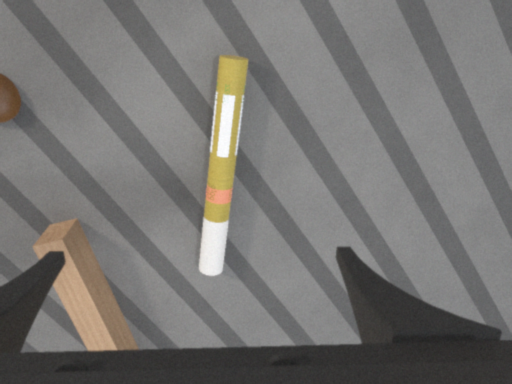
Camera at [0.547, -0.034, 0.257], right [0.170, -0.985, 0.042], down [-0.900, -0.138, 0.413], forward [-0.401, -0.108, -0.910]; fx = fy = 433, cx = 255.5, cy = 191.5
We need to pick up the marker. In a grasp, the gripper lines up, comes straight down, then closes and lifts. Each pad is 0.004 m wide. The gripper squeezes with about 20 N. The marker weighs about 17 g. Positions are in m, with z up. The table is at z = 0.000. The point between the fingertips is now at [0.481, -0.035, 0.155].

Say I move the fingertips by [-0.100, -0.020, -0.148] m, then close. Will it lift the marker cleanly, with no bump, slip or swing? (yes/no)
yes
